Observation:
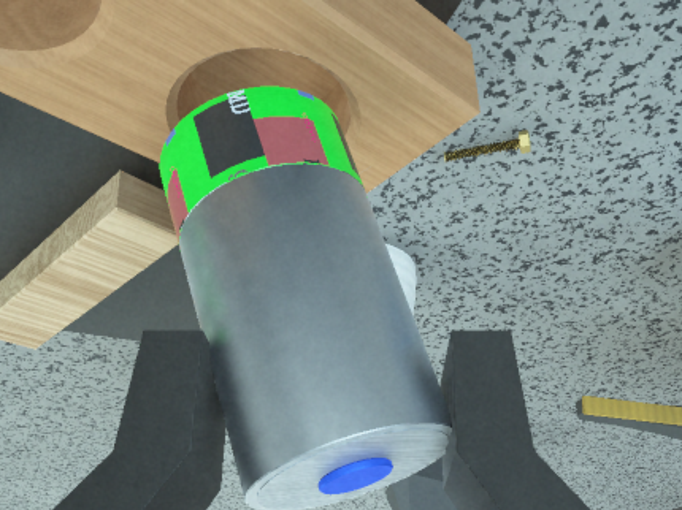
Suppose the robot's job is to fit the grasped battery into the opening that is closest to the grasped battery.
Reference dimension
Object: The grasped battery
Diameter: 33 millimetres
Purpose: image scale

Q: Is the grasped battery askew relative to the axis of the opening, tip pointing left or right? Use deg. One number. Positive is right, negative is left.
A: -15
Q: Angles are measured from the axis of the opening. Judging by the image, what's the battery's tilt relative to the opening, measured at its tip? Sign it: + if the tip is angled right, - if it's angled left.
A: -15°
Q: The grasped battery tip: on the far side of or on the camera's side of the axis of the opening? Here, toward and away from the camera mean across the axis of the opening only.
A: Camera's side
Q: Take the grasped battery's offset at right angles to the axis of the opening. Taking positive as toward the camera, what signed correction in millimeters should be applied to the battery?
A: -10.2 mm
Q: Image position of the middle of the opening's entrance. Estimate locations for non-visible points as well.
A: x=265, y=123
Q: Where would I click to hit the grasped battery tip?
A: x=253, y=156
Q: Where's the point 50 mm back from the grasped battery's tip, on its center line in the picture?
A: x=333, y=406
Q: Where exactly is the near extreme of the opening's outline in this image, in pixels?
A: x=266, y=57
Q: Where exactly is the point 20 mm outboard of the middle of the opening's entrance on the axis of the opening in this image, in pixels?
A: x=265, y=207
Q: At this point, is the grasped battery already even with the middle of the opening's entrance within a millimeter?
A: No
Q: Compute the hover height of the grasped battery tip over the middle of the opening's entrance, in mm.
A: 16.6 mm
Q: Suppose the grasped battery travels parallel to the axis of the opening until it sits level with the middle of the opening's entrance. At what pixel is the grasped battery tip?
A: x=254, y=85
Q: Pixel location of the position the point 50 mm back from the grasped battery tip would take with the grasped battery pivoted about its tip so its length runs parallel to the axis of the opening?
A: x=250, y=420
